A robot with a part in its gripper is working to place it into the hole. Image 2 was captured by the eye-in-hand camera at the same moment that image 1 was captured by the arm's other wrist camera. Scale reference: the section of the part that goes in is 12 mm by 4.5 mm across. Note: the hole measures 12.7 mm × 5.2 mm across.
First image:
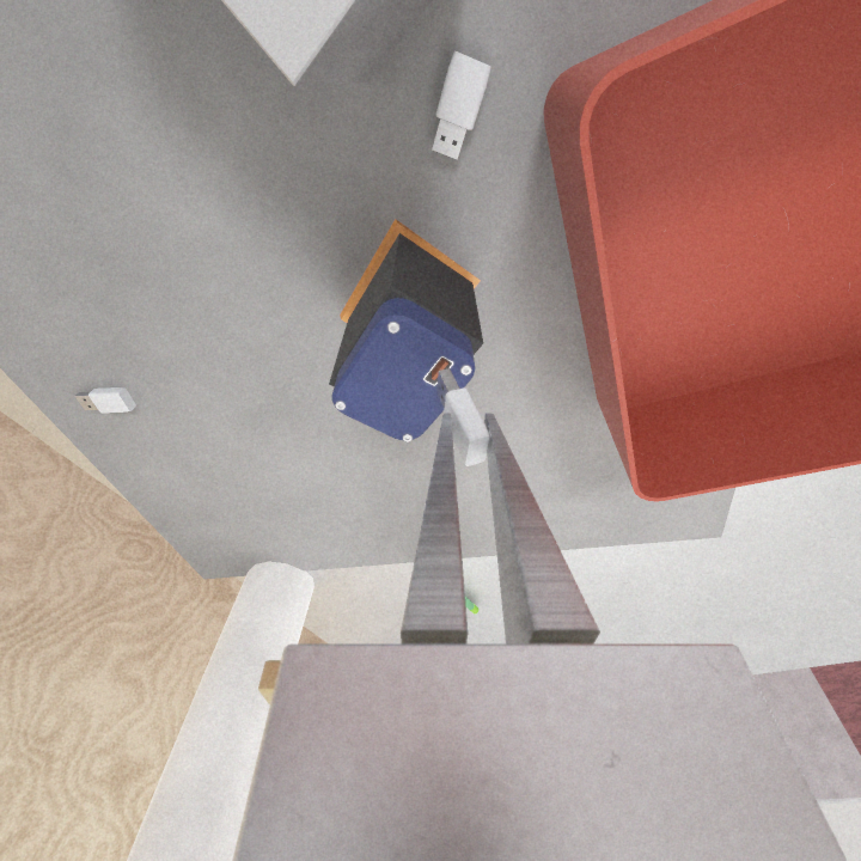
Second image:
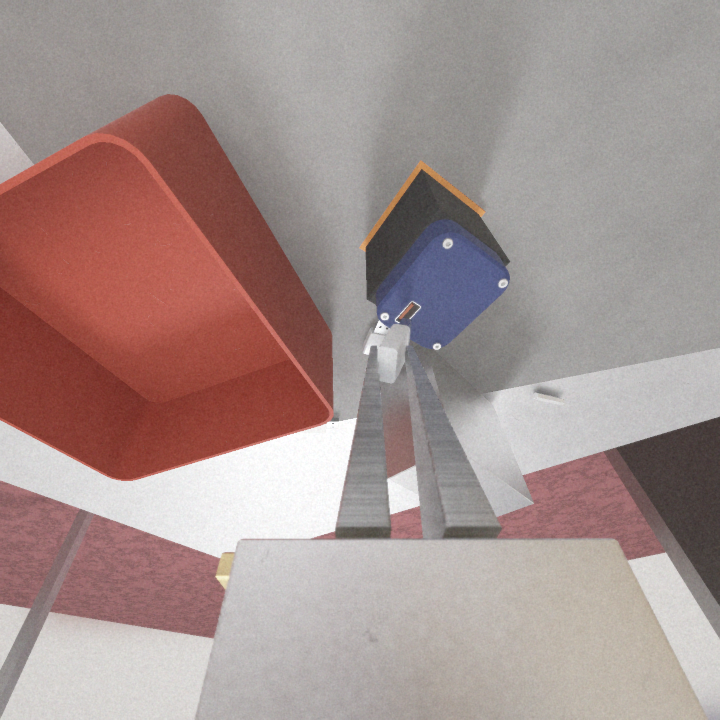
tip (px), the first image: [442, 380]
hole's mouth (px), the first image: [438, 371]
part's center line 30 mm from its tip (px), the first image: [473, 443]
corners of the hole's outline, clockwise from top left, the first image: [442, 356], [453, 363], [434, 385], [423, 379]
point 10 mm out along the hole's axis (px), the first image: [438, 386]
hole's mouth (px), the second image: [407, 313]
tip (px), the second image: [405, 330]
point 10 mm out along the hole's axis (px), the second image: [409, 326]
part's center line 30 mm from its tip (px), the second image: [389, 360]
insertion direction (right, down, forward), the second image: [0.00, -0.66, 0.75]
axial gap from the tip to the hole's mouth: 10 mm
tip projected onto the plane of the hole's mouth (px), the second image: [403, 317]
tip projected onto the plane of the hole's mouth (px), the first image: [442, 365]
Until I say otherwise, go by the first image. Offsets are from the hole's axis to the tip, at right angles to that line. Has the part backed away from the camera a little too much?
No
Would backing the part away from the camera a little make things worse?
No
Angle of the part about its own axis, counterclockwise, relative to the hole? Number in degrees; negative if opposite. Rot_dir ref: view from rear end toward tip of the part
+33.9
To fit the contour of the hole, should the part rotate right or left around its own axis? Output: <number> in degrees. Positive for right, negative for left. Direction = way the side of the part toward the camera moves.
+33.9
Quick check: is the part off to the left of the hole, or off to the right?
It's off to the right.
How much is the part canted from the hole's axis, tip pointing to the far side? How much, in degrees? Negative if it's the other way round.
-13.0
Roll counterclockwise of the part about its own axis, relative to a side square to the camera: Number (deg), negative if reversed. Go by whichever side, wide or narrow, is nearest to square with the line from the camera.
-20.6
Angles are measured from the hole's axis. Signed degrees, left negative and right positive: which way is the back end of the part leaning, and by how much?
+18.4°
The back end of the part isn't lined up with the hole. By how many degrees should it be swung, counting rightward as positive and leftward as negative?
-18.4°
